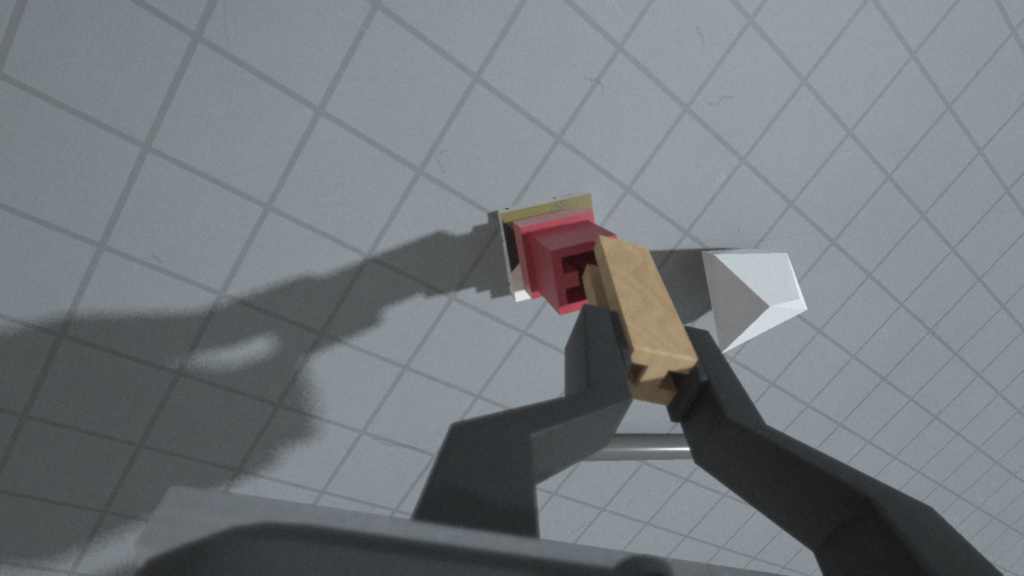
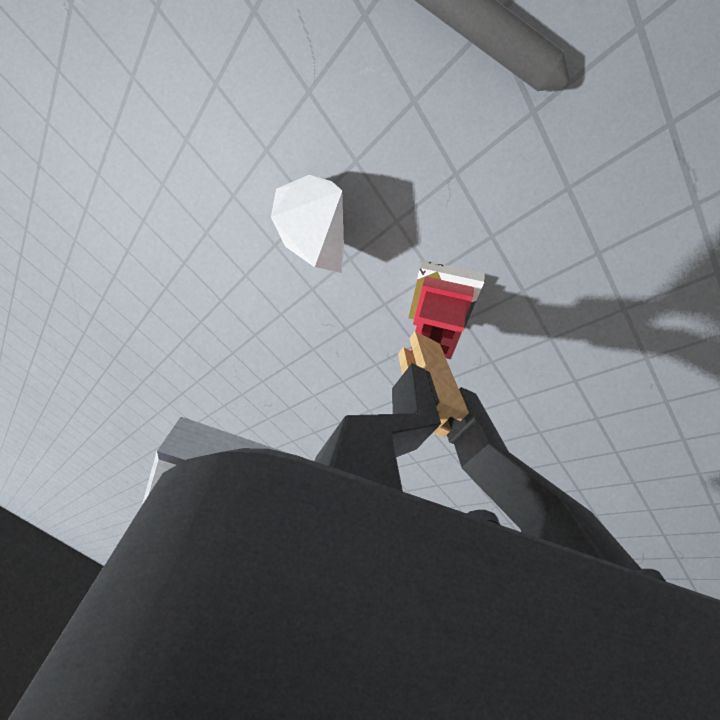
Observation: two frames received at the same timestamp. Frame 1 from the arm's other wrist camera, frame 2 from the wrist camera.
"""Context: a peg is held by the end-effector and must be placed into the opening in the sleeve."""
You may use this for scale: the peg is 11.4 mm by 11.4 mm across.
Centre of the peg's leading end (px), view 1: x=613, y=261
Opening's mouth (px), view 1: x=588, y=275
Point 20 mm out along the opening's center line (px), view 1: x=625, y=304
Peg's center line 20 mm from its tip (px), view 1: x=630, y=312
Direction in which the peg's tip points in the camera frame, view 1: [0.00, -0.55, 0.83]
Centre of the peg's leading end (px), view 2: x=418, y=348
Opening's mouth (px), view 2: x=435, y=339
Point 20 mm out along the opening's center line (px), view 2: x=428, y=376
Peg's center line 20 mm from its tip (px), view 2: x=428, y=379
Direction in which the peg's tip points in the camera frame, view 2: [0.00, -0.55, 0.83]
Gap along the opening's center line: 4 mm
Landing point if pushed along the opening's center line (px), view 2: x=420, y=342
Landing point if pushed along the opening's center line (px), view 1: x=607, y=257
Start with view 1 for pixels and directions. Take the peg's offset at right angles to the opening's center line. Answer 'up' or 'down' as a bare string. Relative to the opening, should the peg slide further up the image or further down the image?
down
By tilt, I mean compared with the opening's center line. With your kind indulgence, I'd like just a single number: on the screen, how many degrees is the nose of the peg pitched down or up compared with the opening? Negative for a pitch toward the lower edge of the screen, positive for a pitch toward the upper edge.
+15°
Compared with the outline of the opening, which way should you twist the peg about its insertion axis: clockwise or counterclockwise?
Twist it counterclockwise.
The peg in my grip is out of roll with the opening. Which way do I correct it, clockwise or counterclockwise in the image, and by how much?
Counterclockwise, by 23°.
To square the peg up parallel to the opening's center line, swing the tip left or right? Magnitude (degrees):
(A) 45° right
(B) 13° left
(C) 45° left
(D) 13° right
B
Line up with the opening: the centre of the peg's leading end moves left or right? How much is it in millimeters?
Left, 5 mm
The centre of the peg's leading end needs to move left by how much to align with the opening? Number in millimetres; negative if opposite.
5
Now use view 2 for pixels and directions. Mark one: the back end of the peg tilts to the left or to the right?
right
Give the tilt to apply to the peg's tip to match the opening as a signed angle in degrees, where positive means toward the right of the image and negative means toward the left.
+16°
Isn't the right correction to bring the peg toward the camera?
Yes
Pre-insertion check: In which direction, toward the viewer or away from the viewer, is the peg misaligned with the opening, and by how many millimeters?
Away from the viewer, 3 mm
